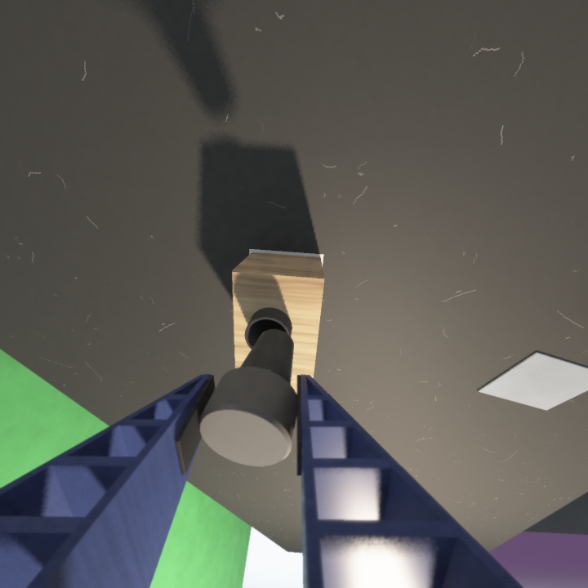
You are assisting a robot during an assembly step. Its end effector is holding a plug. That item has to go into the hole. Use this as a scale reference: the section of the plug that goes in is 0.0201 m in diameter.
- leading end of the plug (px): (276, 343)
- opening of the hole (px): (267, 337)
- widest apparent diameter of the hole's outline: 41 px
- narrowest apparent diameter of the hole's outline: 35 px
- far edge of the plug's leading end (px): (272, 356)
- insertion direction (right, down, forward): [0.06, -0.36, 0.93]
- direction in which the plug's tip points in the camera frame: [0.16, -0.47, 0.87]
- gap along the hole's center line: 12.9 mm
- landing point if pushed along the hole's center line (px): (279, 329)
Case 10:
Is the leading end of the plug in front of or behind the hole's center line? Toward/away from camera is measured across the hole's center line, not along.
in front
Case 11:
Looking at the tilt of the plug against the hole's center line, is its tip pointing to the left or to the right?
right
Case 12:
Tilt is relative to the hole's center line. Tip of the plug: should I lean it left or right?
Left.
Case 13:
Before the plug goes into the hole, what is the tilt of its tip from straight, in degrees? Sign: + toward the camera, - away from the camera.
+8°
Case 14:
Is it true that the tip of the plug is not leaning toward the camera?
No
